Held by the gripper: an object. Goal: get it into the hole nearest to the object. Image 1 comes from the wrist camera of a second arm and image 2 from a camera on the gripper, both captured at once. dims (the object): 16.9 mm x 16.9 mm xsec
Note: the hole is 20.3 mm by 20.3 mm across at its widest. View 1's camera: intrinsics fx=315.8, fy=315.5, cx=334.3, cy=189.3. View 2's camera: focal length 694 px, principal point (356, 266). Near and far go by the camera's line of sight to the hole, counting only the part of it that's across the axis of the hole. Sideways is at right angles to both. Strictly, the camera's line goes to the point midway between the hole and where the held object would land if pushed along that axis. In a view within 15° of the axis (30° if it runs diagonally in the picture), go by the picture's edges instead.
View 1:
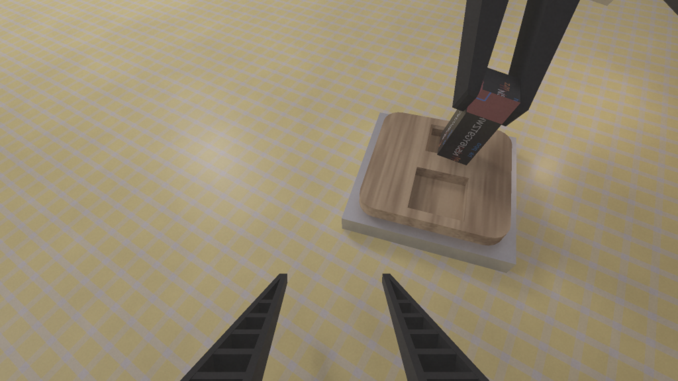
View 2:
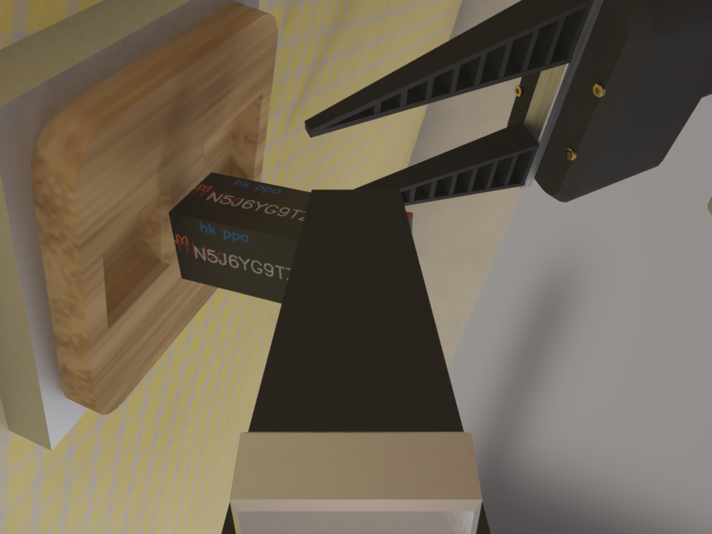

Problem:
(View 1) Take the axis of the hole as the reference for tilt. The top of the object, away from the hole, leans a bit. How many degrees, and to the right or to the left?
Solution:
12° to the right

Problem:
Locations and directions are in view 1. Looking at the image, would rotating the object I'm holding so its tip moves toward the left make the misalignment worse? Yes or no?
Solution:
Yes

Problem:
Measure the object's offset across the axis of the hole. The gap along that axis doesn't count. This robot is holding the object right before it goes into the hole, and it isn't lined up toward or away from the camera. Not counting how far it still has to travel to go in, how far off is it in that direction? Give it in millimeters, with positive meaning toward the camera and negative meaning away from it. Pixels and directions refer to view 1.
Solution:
+11.5 mm

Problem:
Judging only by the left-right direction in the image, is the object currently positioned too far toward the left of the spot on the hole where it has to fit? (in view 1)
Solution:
No

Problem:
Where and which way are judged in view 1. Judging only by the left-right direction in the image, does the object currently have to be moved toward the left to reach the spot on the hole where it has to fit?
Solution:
Yes

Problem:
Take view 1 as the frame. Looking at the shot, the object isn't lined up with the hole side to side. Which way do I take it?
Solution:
Left
